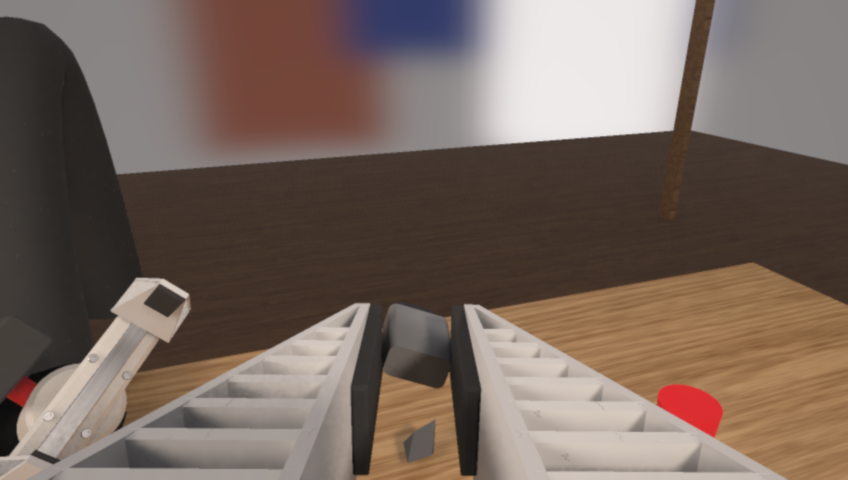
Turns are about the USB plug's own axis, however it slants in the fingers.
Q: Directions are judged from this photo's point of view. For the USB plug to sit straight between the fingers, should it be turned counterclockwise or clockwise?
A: Counterclockwise
